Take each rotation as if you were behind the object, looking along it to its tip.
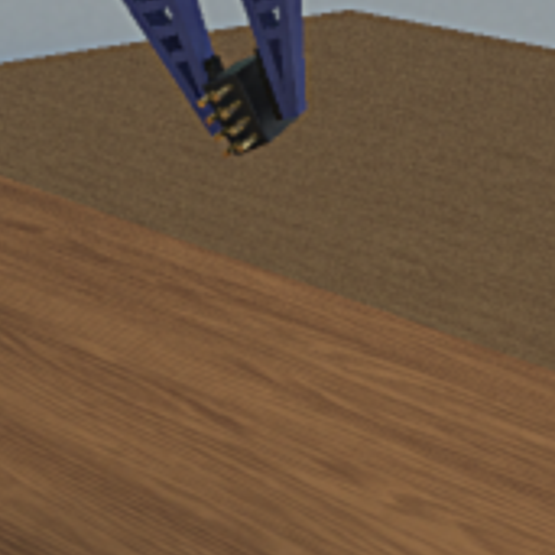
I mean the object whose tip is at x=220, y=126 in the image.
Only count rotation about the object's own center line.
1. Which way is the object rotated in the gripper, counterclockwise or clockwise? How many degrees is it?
Clockwise, 8 deg
